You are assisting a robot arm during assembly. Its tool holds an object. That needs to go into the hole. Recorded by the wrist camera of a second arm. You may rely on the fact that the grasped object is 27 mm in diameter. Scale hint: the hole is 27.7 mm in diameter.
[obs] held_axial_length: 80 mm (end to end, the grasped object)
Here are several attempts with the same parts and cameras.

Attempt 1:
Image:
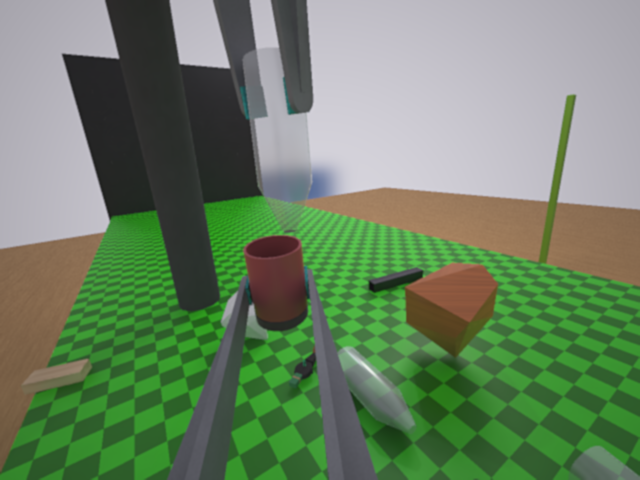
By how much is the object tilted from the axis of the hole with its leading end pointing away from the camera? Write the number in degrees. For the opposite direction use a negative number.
-10

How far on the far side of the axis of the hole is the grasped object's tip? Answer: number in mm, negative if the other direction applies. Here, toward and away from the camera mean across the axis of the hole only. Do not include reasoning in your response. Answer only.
1

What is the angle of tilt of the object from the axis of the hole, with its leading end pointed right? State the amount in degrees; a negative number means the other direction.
-1

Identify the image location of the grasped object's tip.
(290,231)

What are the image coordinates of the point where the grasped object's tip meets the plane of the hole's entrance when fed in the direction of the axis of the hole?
(291,242)

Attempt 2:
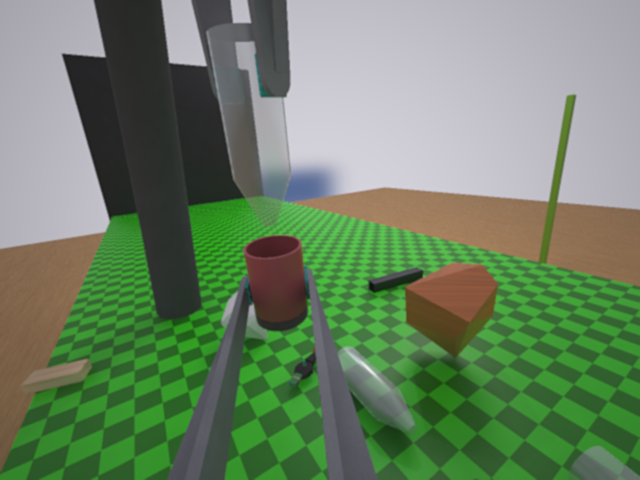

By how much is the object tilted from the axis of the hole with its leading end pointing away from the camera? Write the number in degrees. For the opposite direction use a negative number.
0

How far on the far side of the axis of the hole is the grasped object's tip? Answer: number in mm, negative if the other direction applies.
0

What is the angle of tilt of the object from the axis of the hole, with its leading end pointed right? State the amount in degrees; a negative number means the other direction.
0

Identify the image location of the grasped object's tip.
(269,224)

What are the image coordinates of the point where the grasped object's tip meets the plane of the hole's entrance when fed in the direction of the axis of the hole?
(272,245)

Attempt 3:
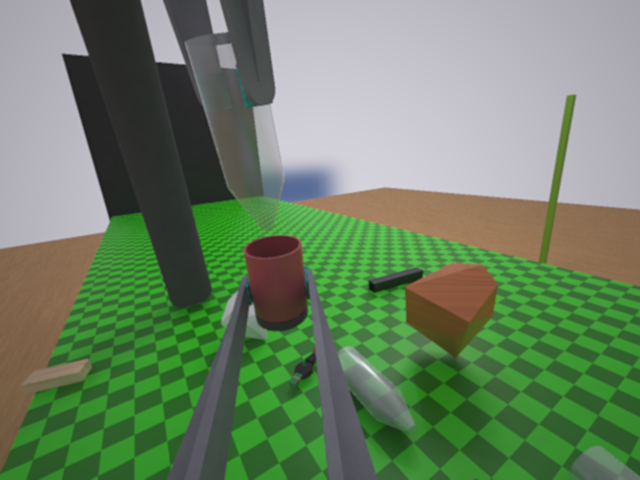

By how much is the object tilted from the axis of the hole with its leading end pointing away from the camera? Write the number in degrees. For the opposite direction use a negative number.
5

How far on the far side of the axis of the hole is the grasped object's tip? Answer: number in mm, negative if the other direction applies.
3

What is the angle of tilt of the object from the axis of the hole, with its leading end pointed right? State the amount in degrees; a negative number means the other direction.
5

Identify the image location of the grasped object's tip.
(267,226)

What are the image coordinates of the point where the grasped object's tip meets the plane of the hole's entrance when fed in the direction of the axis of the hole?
(270,244)
